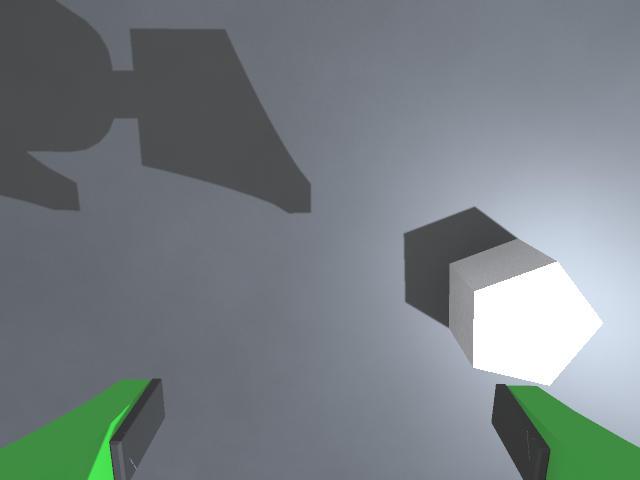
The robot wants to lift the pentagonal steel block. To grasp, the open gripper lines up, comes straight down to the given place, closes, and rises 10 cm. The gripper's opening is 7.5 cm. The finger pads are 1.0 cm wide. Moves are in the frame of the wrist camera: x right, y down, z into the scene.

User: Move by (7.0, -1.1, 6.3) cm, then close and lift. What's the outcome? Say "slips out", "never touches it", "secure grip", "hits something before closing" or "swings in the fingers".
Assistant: secure grip

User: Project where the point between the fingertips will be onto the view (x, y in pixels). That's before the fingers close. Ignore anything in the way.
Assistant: (514, 308)
